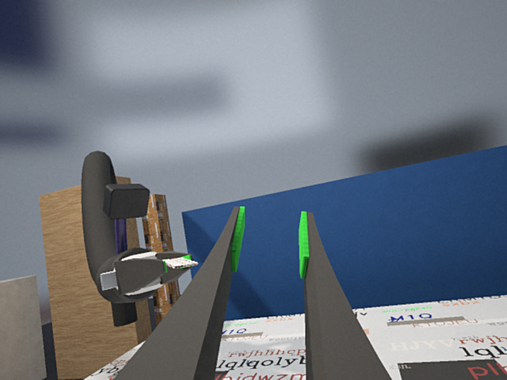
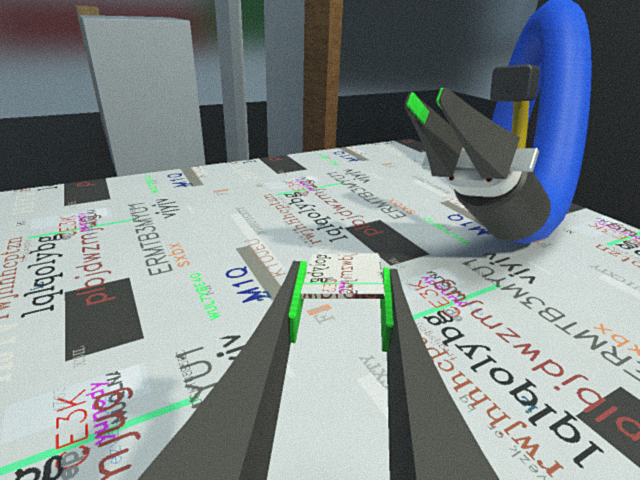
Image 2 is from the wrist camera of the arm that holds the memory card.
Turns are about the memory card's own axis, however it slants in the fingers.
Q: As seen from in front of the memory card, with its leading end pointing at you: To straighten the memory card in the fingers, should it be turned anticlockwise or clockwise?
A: Anticlockwise
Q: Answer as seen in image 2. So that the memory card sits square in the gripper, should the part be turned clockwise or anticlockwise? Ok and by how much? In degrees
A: Clockwise, 5 degrees
